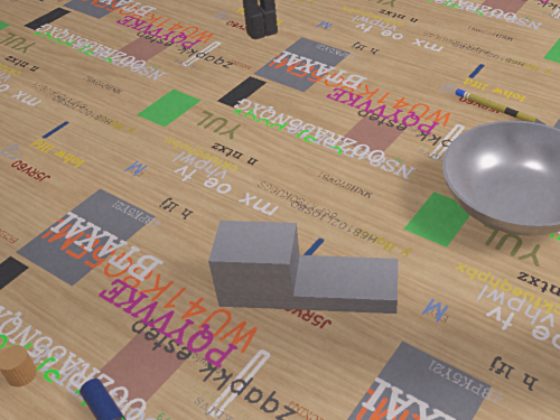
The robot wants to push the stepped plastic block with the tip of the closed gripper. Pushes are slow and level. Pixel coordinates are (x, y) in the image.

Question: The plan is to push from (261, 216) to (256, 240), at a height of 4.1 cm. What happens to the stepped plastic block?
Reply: It slides, and turns counterclockwise by about 10° (seen from above).
